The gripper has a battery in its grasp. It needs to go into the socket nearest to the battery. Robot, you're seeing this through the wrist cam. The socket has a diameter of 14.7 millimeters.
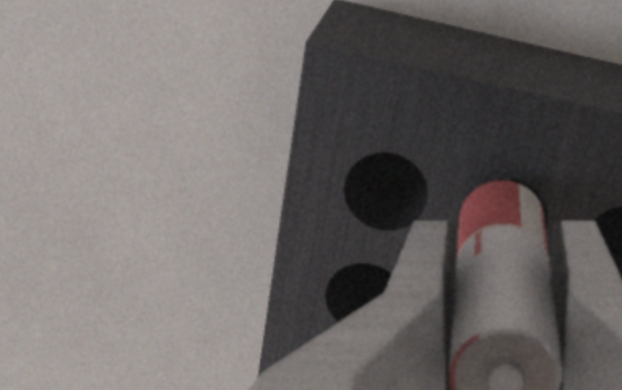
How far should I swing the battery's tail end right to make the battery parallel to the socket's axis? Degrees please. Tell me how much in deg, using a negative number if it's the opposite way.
0
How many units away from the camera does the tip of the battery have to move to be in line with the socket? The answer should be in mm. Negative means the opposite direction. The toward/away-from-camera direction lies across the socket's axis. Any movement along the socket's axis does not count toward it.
2
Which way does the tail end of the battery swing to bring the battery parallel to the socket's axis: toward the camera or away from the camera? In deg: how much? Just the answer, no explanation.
0°
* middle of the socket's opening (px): (506, 218)
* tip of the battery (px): (501, 219)
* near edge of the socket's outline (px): (505, 179)
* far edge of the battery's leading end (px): (502, 256)
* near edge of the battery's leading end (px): (500, 179)
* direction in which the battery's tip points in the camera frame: [0.03, -0.48, 0.87]
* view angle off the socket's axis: 24°
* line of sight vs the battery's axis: 24°
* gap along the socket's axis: 4 mm
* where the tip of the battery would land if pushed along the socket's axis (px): (501, 208)
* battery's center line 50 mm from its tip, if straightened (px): (504, 378)
